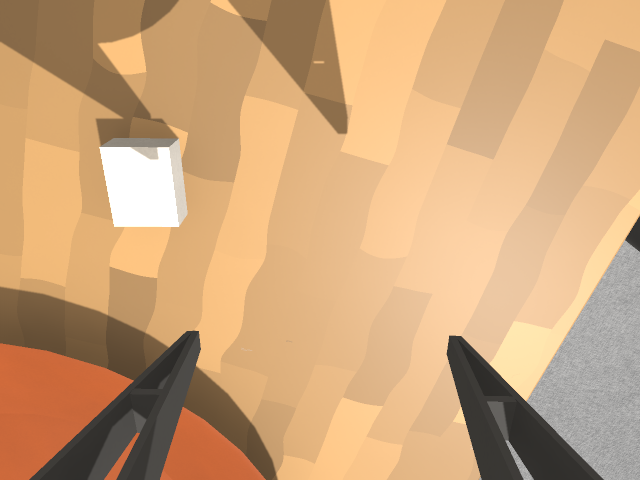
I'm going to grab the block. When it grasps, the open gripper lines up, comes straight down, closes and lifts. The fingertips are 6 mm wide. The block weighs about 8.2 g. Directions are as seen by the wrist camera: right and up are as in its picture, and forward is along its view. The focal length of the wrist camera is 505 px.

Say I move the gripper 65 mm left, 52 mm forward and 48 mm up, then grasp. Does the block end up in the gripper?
Yes.

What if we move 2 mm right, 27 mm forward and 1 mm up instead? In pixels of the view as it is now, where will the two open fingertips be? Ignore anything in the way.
(227, 319) and (433, 323)

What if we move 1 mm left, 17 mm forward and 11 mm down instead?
(210, 365) and (430, 370)

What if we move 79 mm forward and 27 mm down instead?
(244, 367) and (400, 370)

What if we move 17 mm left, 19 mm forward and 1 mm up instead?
(157, 324) and (375, 329)

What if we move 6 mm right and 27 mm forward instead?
(237, 323) and (444, 327)

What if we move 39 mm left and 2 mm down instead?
(52, 347) and (299, 352)

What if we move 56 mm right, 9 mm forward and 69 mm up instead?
(406, 89) and (639, 92)

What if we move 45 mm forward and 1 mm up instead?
(230, 311) and (415, 315)
